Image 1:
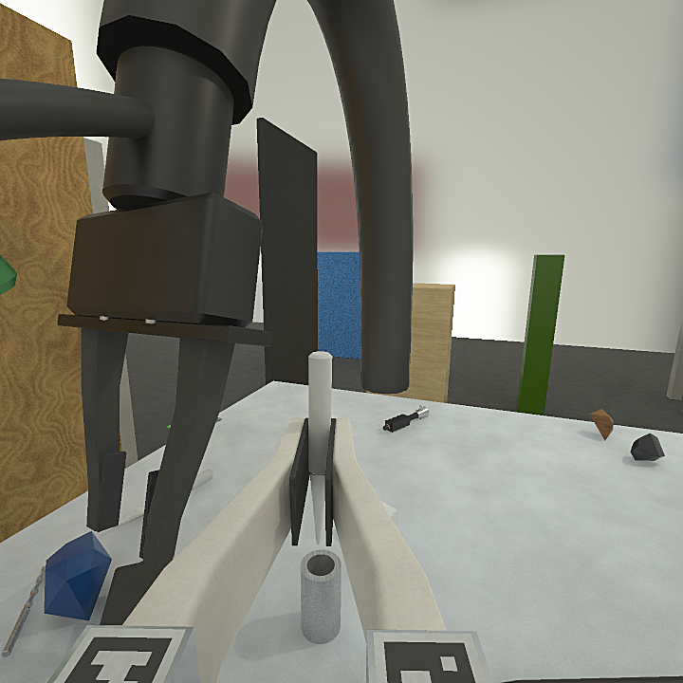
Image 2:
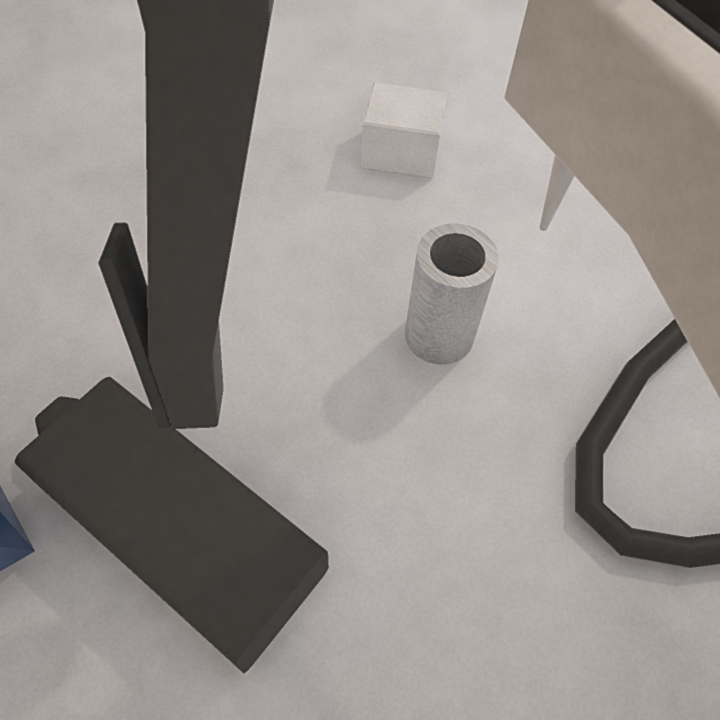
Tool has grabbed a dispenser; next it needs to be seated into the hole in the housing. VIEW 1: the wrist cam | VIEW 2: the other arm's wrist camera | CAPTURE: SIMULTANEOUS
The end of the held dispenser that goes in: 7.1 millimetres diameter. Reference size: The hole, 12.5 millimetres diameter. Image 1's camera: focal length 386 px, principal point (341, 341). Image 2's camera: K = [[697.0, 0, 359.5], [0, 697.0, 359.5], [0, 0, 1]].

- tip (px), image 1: (318, 543)
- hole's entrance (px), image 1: (320, 564)
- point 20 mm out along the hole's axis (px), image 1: (320, 525)
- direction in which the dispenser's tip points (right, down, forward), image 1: [-0.02, 0.98, 0.20]
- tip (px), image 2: (543, 228)
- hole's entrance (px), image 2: (457, 254)
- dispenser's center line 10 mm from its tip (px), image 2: (558, 186)
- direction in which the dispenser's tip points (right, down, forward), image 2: [-0.03, 0.53, 0.85]
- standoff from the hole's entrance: 27.0 mm
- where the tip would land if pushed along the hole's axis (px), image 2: (511, 313)
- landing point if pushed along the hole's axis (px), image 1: (318, 601)

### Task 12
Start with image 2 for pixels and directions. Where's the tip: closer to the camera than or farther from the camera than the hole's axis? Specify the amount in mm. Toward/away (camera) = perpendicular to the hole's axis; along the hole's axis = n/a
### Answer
closer, 11.8 mm

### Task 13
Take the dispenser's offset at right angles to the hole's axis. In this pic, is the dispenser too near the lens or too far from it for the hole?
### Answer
Too near

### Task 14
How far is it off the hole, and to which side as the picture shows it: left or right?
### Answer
14.6 mm to the right

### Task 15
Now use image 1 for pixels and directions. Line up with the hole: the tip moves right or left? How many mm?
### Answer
right, 1.1 mm

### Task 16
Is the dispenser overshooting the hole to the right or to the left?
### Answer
left
